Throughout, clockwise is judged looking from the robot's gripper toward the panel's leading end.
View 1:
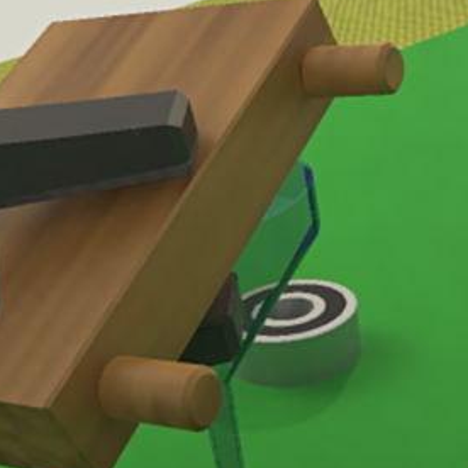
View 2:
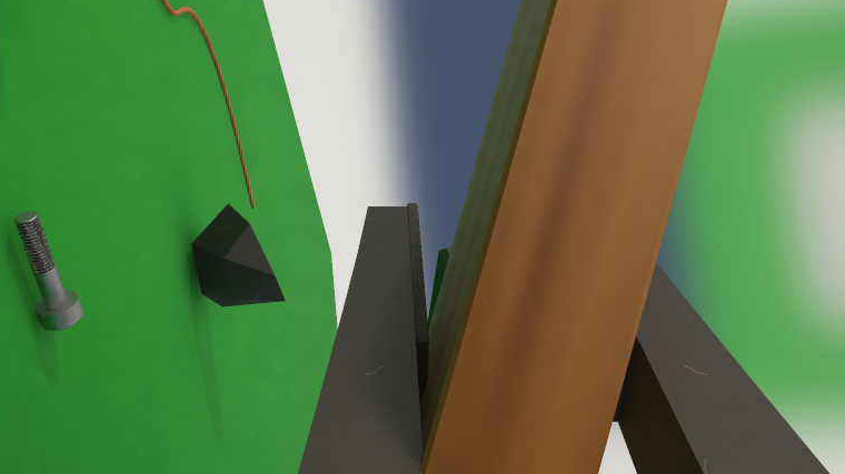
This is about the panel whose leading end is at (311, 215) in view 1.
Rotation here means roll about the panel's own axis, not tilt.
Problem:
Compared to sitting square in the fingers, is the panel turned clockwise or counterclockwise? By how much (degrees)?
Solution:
clockwise, 16°
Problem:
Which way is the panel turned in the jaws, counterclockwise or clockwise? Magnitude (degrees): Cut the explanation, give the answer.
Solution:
clockwise, 16°
